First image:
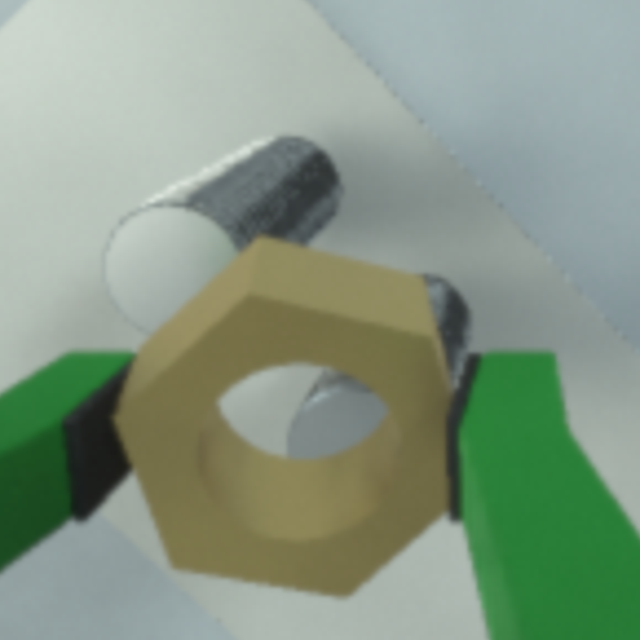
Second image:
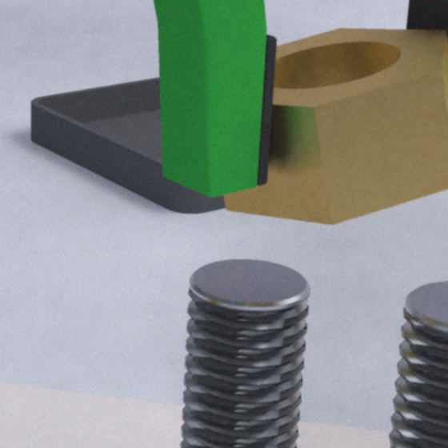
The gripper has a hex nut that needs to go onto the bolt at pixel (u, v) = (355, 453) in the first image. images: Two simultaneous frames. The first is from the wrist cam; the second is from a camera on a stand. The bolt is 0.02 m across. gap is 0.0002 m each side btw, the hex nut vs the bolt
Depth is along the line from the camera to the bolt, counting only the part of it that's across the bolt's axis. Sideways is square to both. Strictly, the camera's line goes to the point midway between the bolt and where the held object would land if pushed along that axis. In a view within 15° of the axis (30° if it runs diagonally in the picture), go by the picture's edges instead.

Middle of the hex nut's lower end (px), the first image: (306, 380)
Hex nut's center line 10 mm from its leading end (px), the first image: (302, 422)
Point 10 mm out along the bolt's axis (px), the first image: (340, 483)
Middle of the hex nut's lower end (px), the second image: (344, 176)
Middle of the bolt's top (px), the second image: (249, 280)
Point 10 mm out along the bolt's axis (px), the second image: (253, 221)
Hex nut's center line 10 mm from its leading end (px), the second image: (334, 111)
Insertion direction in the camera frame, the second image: [-0.01, 0.92, 0.38]
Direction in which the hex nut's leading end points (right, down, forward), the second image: [0.21, 0.90, 0.37]
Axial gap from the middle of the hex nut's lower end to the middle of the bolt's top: 22.9 mm
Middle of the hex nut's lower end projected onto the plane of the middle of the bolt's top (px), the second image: (331, 319)
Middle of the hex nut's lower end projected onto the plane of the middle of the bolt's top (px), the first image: (346, 323)
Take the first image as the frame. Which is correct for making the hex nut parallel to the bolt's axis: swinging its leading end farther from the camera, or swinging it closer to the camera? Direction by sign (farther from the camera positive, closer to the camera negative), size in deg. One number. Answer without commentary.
1
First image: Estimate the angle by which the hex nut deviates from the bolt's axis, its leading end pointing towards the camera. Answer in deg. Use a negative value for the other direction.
1
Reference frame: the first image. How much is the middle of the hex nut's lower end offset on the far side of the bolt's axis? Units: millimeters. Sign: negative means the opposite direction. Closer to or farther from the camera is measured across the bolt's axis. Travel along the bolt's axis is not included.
-15.8
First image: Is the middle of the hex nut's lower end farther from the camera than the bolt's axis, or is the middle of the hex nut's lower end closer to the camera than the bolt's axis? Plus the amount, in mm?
15.8 mm closer
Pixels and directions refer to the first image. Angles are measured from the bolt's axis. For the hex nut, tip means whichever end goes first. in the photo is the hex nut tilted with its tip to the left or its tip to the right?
left
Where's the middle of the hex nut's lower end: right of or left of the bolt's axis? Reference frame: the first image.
Left
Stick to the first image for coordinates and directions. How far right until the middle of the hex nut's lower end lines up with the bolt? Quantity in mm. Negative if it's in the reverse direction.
9.8
